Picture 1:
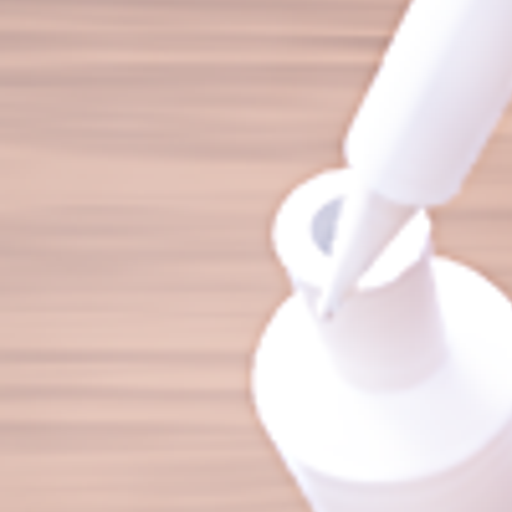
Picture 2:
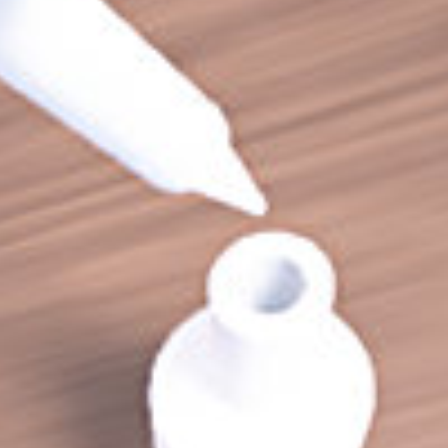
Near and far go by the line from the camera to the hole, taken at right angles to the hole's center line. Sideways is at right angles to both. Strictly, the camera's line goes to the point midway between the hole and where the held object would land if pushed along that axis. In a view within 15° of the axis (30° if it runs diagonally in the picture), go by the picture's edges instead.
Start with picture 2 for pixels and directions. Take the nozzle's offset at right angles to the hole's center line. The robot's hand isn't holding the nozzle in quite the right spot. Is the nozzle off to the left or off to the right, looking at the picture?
It's off to the left.
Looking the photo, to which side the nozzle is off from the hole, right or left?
Left
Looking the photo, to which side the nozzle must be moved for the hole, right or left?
Right
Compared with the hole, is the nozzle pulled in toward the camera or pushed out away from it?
Pushed out
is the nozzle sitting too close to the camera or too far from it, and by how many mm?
too far from the camera, 11.9 mm
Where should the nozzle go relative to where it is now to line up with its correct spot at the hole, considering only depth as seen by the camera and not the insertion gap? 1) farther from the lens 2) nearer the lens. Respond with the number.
2
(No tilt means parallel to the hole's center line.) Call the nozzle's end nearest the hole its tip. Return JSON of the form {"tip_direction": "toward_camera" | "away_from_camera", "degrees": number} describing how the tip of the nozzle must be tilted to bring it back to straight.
{"tip_direction": "toward_camera", "degrees": 17}
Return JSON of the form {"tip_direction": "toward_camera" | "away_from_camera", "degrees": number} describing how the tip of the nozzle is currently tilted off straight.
{"tip_direction": "away_from_camera", "degrees": 17}
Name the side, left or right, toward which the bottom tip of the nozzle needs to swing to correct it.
left
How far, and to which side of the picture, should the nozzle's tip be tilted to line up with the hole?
21° to the left
